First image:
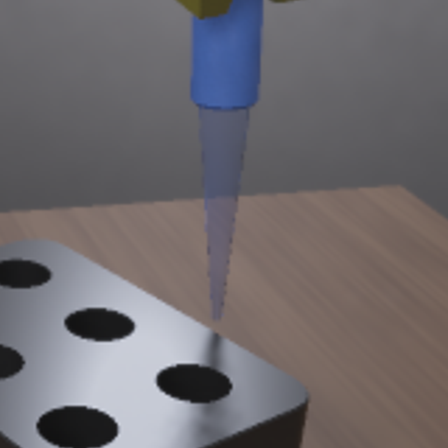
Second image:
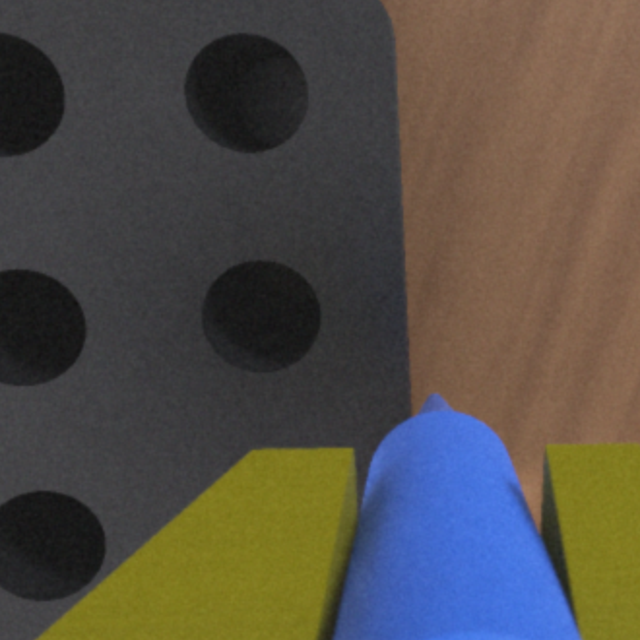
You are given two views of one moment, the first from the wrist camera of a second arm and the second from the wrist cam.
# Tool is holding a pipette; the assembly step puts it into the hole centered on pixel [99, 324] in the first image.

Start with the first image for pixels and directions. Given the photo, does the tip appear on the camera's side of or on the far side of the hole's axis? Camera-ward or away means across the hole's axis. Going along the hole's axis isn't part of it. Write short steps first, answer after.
Tip at (216, 319), hole at (99, 324)
Gap along the axis ≈ 0.8 mm
Pushed straight in, it lands at (216, 321)
Its miss has a component of 13.6 px away from the camera
Scale that way ≈ 1.96 px/mm
Offset = 13.6 / 1.96 = 6.9 mm
Answer: far side

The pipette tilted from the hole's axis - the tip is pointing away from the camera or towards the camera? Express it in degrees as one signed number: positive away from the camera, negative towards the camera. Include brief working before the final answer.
If it were straight, the pipette would be seen about 63° from end-on
It's seen about 66° from end-on
Its back end leans 66 - 63 = 3° away from the camera, so its tip points towards the camera
Answer: -3

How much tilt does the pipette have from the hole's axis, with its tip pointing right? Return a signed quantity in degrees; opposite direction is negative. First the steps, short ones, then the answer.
Tip at (216, 319)
50 mm back along its center line: (224, 109)
If it were straight, that would be at (242, 113)
The difference has a component of 17.7 px left
At about 4.62 px/mm, that's 17.7 / 4.62 = 3.8 mm
Its back end leans asin(3.8 / 50) = 4° that way, so its tip points right
Answer: +4

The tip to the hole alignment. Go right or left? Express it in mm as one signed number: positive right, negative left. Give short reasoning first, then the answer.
Tip at (216, 319), hole at (99, 324)
Gap along the axis ≈ 0.8 mm
Pushed straight in, it lands at (216, 321)
Its miss has a component of 115.7 px right
Scale that way ≈ 4.26 px/mm
Offset = 115.7 / 4.26 = 27.2 mm
Answer: -27.2

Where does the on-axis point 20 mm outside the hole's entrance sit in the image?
(105, 245)

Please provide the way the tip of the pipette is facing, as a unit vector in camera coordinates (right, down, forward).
[0.01, 0.89, 0.46]

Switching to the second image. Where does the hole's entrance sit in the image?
(261, 316)

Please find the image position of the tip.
(434, 400)

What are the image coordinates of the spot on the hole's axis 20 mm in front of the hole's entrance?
(242, 343)

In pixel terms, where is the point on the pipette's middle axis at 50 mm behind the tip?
(440, 476)

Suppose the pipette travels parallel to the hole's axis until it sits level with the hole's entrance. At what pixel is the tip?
(434, 399)

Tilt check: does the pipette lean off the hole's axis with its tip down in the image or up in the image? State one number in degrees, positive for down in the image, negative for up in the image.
+5
